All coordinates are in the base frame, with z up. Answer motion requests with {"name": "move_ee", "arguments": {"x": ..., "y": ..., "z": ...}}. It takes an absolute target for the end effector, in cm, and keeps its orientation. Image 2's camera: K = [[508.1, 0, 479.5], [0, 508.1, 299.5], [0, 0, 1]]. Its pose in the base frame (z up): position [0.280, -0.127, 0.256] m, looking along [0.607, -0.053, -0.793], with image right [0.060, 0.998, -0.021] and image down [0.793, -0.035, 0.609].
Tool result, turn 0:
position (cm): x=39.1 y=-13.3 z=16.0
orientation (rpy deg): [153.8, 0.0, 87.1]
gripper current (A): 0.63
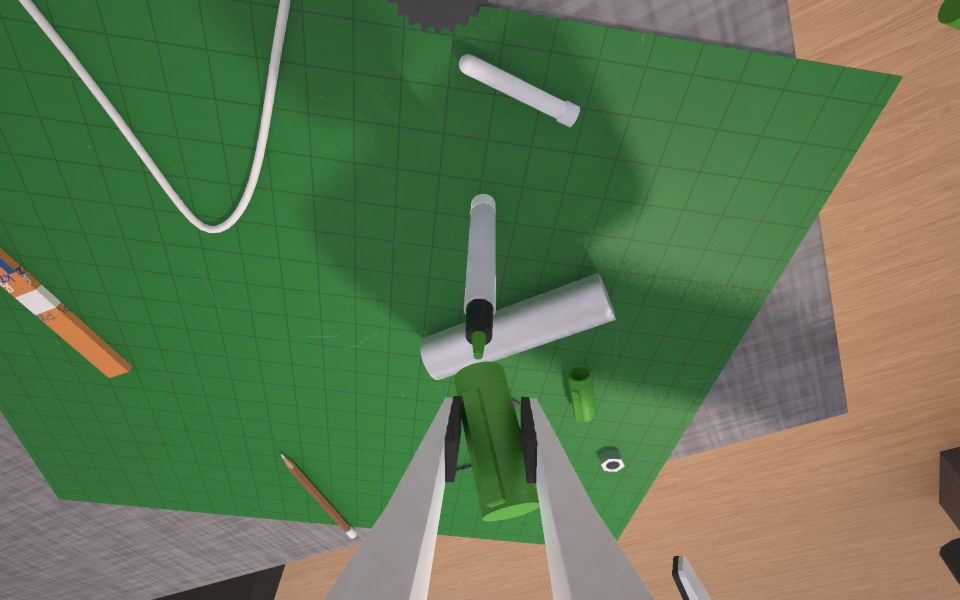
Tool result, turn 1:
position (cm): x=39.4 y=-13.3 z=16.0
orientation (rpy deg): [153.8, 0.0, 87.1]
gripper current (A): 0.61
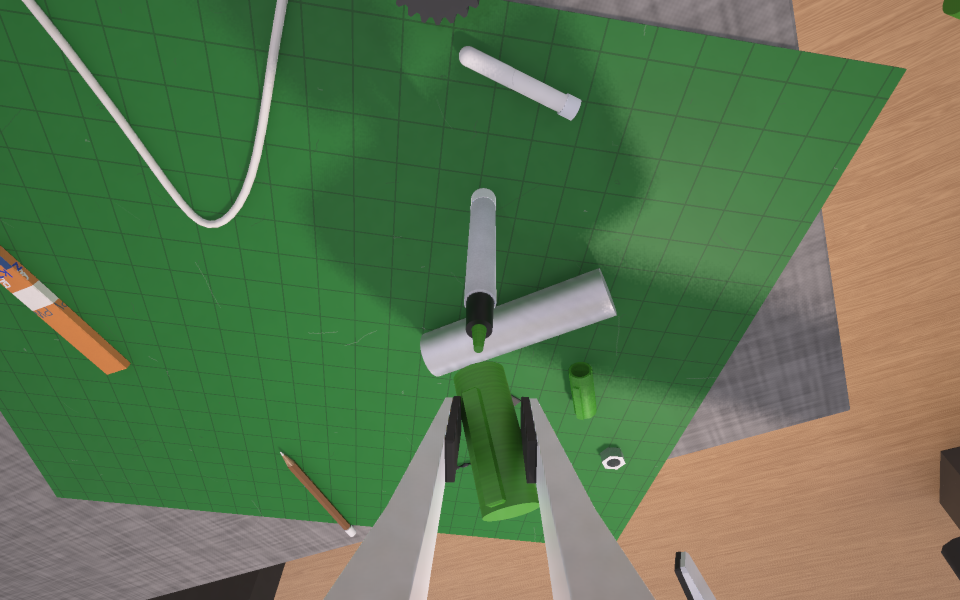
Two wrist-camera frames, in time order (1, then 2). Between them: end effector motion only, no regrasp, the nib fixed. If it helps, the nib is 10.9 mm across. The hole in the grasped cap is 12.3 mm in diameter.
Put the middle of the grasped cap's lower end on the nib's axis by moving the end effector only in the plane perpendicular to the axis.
{"name": "move_ee", "arguments": {"x": 40.4, "y": -13.4, "z": 16.0}}
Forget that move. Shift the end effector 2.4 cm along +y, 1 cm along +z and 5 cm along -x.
{"name": "move_ee", "arguments": {"x": 34.4, "y": -10.9, "z": 17.0}}
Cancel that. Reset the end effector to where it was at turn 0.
{"name": "move_ee", "arguments": {"x": 39.1, "y": -13.3, "z": 16.0}}
